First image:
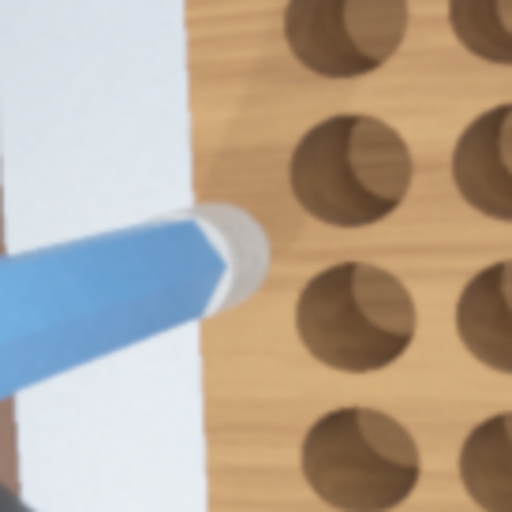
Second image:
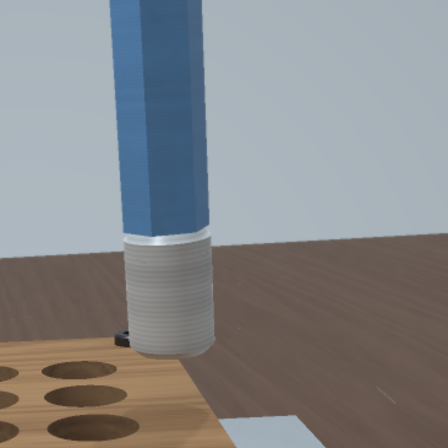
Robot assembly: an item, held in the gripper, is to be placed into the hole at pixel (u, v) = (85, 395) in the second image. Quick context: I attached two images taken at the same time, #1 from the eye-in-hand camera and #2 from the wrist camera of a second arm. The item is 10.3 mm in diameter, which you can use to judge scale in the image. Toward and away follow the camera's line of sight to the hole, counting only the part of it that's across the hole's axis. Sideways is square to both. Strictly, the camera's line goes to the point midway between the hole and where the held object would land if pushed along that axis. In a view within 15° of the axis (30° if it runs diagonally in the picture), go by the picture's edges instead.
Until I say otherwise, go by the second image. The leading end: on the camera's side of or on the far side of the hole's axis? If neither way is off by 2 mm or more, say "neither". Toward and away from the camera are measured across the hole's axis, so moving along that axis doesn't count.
Camera's side
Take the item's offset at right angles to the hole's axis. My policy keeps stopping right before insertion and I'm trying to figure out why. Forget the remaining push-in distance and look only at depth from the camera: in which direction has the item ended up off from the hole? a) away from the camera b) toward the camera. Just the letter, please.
b
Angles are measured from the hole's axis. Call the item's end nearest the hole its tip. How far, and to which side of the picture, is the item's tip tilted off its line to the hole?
2° to the right
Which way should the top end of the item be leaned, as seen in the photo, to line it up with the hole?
Right
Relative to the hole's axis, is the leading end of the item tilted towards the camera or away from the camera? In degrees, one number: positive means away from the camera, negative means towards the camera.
3
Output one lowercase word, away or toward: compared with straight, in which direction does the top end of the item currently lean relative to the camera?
toward
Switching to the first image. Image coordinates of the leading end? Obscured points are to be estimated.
(216, 255)
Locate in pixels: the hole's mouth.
(354, 317)
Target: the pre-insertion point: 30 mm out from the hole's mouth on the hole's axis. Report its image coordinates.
(259, 377)
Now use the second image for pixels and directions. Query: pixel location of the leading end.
(172, 350)
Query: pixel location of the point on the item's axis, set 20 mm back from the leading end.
(164, 185)
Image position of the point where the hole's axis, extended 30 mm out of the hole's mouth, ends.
(77, 162)
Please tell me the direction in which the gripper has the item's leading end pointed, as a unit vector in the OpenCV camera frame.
[0.09, 0.95, 0.30]
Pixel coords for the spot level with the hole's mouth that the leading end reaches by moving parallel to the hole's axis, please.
(172, 407)
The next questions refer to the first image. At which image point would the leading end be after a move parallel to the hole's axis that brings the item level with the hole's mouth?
(239, 245)
